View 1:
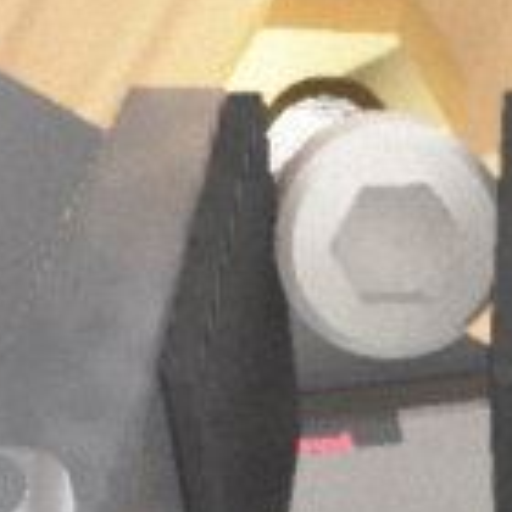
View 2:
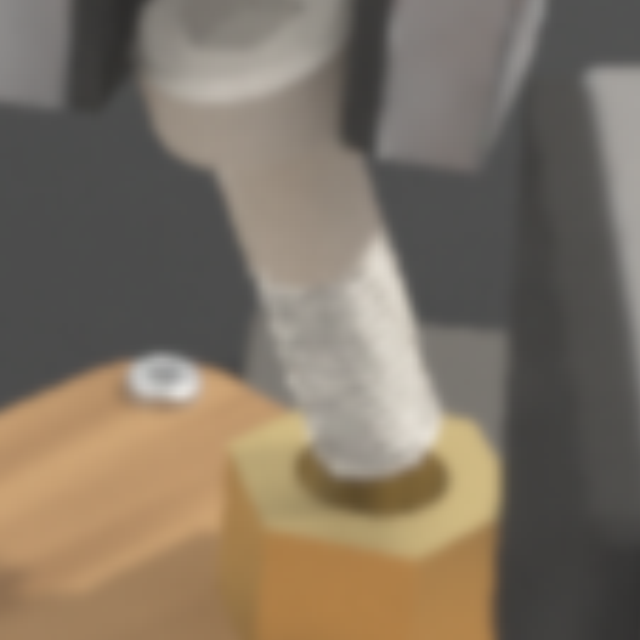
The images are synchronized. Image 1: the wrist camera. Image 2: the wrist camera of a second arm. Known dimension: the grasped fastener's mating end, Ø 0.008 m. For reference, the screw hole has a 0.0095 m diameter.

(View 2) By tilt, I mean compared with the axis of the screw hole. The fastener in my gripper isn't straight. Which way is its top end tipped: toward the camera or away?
Toward the camera.
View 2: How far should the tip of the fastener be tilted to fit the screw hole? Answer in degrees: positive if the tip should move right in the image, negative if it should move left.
-16°
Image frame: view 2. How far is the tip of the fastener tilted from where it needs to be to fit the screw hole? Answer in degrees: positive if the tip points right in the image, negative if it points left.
+16°
